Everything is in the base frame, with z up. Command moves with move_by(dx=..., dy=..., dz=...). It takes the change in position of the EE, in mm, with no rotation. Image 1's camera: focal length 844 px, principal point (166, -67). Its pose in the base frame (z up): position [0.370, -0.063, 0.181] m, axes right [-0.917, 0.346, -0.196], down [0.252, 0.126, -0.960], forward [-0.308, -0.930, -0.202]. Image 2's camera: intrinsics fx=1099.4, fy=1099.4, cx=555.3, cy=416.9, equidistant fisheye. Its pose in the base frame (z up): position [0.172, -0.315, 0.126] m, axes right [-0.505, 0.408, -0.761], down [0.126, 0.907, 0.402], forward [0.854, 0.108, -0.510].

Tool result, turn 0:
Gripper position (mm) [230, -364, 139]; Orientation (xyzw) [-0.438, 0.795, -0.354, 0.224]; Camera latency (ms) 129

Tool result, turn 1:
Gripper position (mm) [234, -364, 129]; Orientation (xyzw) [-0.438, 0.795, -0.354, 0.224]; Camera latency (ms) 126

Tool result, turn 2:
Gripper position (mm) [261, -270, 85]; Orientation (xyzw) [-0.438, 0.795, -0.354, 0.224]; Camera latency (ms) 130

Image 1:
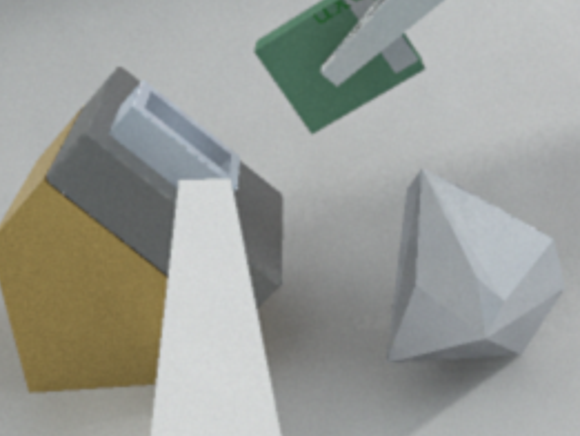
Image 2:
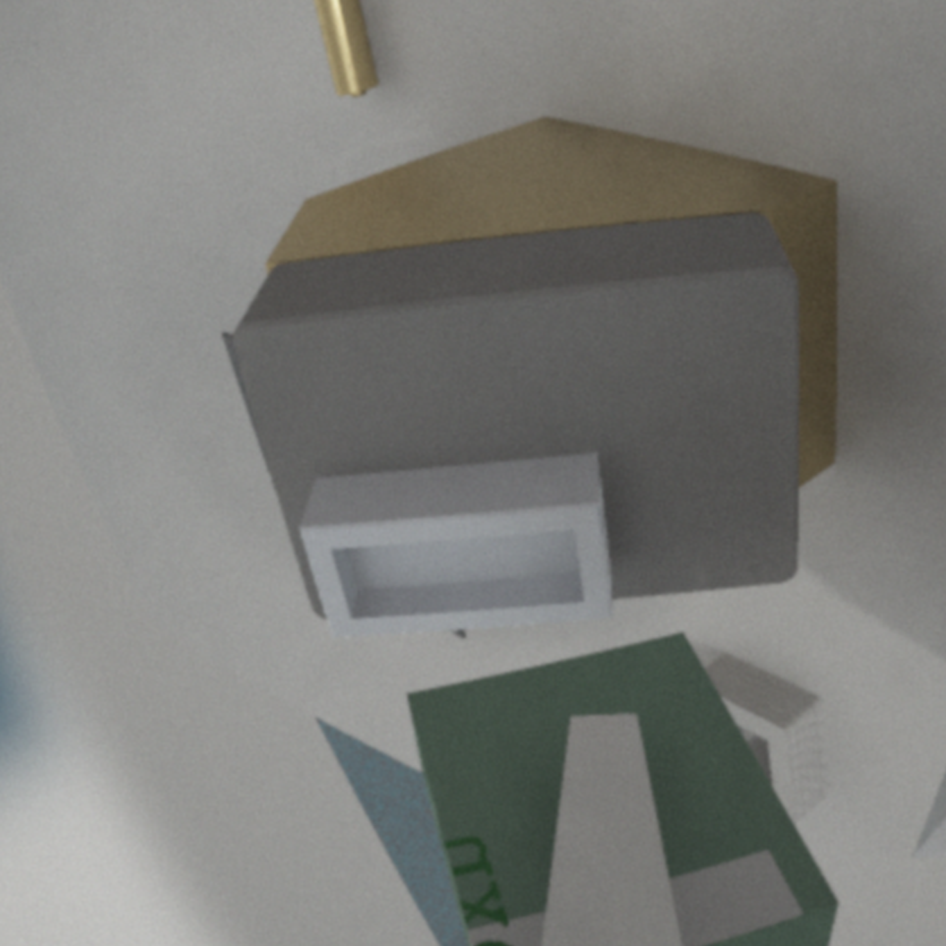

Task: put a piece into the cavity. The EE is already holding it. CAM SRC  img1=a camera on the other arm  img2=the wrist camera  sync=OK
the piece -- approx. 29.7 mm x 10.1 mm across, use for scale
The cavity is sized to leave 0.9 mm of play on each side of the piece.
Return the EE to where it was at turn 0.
move_by(dx=-31, dy=-94, dz=54)
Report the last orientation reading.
[-0.438, 0.795, -0.354, 0.224]
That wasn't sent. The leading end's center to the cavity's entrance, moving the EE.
move_by(dx=28, dy=-10, dz=-8)
